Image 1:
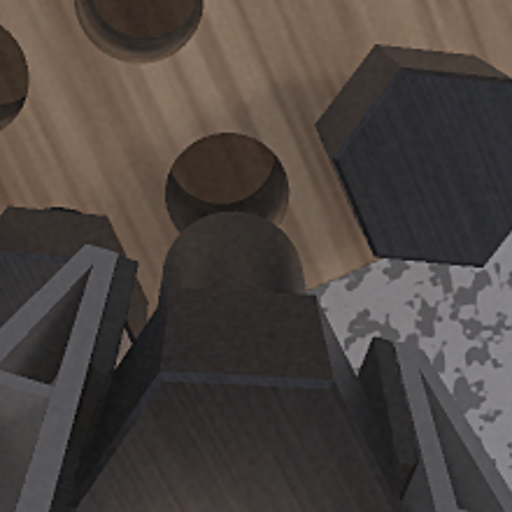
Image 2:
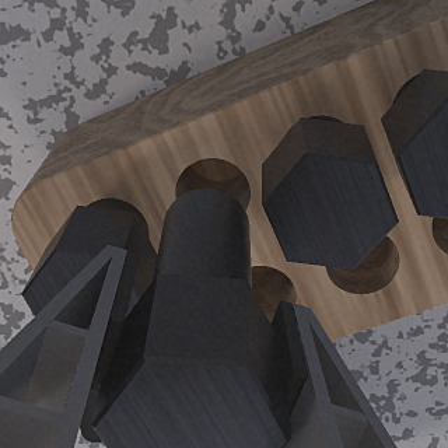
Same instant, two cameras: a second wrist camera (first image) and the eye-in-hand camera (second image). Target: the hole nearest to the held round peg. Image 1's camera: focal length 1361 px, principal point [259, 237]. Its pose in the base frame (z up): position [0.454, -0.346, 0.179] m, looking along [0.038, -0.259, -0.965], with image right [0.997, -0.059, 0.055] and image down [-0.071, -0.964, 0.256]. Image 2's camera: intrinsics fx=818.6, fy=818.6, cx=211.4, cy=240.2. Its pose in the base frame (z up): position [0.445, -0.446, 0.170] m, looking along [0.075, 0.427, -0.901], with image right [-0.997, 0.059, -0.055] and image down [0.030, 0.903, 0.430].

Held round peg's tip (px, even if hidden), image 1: [232, 276]
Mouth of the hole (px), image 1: [227, 194]
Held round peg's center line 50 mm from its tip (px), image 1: [237, 473]
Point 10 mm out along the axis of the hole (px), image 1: [230, 213]
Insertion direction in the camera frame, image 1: [-0.06, -0.26, 0.97]
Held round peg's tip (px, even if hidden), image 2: [206, 225]
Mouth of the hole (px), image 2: [212, 193]
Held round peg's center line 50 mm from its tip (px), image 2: [193, 397]
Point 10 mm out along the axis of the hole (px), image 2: [209, 213]
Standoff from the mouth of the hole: 0.024 m
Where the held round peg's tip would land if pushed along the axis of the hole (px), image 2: [213, 177]
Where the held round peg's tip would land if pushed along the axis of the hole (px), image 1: [225, 222]
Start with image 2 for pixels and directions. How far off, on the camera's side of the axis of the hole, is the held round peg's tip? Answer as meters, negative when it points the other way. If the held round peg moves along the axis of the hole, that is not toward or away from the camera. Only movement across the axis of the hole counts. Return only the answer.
0.004
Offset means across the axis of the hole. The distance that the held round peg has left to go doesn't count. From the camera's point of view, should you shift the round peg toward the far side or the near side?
The far side
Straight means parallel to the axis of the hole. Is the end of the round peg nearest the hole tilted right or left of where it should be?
left
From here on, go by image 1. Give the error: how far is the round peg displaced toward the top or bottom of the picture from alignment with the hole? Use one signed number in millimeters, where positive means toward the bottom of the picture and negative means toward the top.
+4 mm
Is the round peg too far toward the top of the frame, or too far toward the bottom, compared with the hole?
Too far toward the bottom
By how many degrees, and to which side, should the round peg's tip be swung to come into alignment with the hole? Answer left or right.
2 degrees, left
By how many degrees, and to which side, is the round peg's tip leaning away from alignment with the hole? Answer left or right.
2 degrees, right
